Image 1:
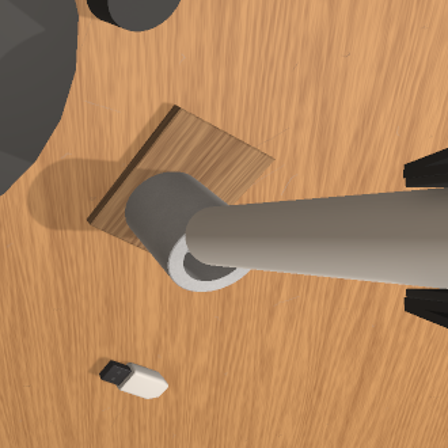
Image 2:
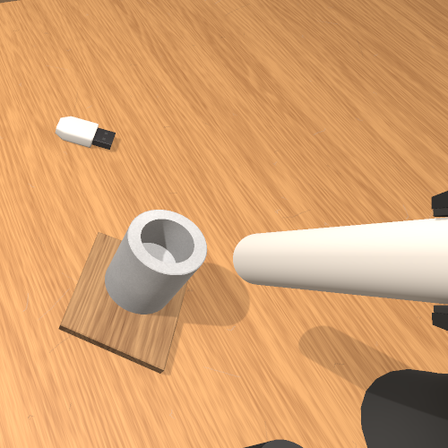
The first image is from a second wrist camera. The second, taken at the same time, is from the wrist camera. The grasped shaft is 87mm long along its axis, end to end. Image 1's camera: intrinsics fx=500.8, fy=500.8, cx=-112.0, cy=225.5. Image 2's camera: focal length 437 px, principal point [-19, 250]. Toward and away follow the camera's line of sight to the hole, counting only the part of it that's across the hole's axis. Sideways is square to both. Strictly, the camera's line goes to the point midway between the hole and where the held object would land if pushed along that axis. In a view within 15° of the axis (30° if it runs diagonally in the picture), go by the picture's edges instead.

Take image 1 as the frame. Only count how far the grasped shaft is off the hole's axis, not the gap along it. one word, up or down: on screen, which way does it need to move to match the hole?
down
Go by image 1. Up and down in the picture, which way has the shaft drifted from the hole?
Up
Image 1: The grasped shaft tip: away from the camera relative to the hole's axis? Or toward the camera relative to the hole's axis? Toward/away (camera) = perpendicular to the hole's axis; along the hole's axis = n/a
Toward
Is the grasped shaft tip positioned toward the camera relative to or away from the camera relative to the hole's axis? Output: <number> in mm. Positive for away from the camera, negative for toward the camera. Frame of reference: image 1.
-29.6
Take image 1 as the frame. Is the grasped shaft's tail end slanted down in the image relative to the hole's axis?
No
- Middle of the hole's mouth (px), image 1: [214, 256]
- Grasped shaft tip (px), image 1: [214, 236]
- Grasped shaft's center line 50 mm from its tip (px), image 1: [363, 237]
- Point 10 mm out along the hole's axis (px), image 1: [230, 271]
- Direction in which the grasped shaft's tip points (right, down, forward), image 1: [0.01, 0.01, 1.00]
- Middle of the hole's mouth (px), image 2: [167, 240]
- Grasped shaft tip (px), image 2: [258, 259]
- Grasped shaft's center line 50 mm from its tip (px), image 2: [385, 260]
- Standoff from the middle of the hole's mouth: 22.9 mm
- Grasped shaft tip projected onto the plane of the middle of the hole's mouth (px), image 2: [227, 287]
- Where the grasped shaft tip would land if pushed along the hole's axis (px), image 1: [178, 203]
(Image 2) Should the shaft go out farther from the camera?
Yes
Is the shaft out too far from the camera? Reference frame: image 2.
No
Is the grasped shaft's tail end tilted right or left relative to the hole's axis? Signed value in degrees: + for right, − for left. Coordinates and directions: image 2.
21
